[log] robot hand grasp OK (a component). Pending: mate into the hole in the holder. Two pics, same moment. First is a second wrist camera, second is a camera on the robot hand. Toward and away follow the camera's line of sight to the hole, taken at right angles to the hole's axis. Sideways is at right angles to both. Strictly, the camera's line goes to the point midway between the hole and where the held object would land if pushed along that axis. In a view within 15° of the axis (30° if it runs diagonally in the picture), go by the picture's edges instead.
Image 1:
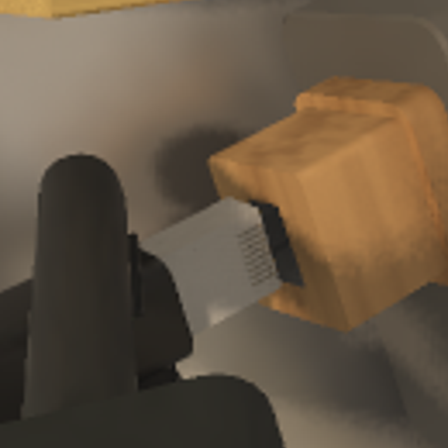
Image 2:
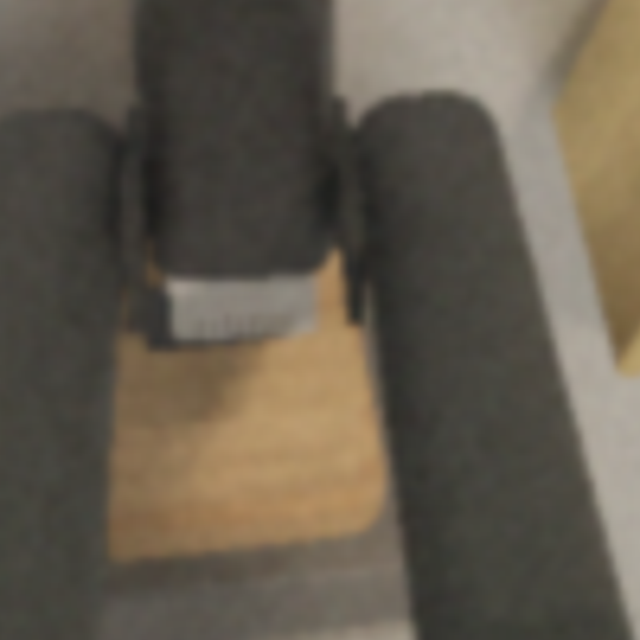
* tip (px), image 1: (256, 241)
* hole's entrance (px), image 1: (276, 243)
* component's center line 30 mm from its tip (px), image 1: (46, 348)
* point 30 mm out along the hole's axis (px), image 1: (73, 350)
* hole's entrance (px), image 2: (214, 311)
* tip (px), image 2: (244, 305)
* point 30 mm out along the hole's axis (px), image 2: (203, 115)
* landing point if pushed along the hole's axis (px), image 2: (245, 326)
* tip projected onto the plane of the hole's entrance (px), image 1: (279, 228)
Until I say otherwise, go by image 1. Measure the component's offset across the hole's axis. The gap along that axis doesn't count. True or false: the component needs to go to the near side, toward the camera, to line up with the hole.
False
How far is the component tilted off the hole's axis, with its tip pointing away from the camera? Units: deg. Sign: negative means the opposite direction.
-0.5
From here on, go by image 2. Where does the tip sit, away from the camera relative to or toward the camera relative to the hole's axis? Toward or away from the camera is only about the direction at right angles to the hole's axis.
toward
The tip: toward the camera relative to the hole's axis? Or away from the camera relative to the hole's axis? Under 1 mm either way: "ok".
toward
